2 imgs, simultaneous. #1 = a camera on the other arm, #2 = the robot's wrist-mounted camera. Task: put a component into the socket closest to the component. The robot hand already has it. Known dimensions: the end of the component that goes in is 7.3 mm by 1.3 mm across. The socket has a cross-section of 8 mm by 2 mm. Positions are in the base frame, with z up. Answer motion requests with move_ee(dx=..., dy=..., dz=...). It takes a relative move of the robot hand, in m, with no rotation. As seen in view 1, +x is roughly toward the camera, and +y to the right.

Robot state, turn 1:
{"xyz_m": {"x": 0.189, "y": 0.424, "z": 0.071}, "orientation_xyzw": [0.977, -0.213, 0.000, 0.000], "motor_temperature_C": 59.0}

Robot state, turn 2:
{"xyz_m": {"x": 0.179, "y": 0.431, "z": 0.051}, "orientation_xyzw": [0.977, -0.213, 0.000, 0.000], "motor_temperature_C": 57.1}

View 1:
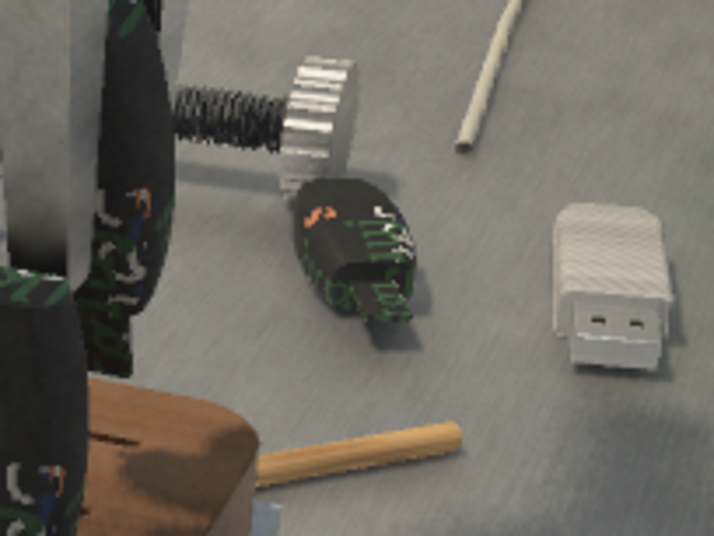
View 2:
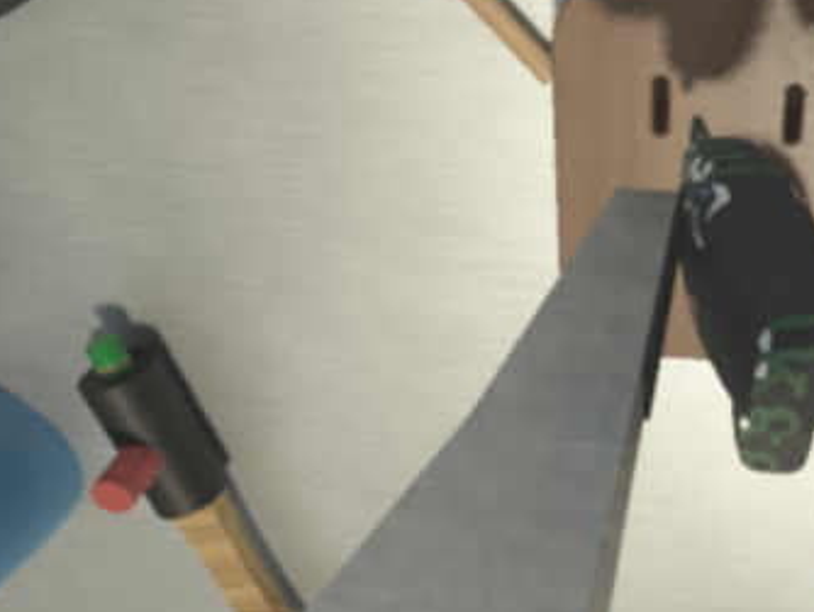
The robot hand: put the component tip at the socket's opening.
move_ee(dx=-0.005, dy=0.001, dz=-0.011)

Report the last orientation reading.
[0.977, -0.213, 0.000, 0.000]

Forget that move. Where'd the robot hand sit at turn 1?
{"x": 0.189, "y": 0.424, "z": 0.071}

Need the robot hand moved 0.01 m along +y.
move_ee(dx=0.000, dy=0.010, dz=0.000)
